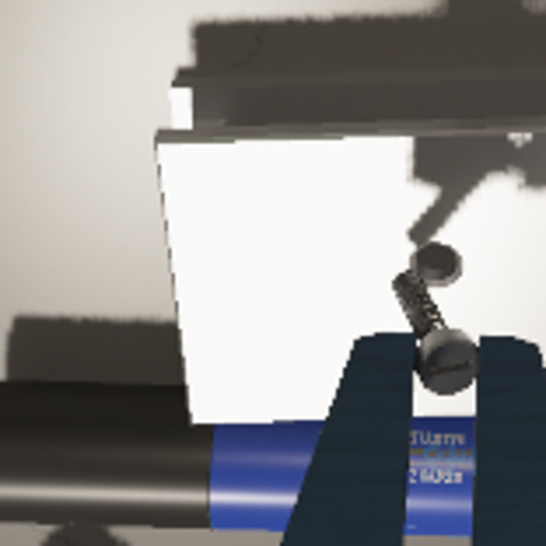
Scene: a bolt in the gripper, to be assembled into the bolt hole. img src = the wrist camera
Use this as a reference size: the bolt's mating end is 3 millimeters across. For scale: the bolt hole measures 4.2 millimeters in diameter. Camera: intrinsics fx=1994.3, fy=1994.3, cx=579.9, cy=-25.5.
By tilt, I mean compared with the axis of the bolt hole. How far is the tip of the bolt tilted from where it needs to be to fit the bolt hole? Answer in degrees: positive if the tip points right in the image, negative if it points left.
-16°

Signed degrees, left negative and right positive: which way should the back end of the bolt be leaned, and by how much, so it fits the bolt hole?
-16°

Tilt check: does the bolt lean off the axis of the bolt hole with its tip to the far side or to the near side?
Far side

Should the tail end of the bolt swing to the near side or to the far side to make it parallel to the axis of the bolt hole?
Far side

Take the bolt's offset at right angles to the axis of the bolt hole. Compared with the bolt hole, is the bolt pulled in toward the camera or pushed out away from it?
Pulled in

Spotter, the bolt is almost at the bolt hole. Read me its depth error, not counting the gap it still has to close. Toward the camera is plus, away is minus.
+0.8 mm
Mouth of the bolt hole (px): [435, 265]
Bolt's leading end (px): [406, 283]
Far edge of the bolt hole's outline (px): [434, 284]
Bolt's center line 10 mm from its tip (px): [433, 334]
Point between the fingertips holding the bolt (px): [446, 354]
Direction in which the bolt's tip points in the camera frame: [-0.31, -0.32, 0.90]
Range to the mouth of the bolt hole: 19.2 cm
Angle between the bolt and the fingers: 20°
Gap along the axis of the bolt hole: 4.3 mm
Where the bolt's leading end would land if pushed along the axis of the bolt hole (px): [408, 257]
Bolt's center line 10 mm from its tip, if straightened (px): [401, 347]
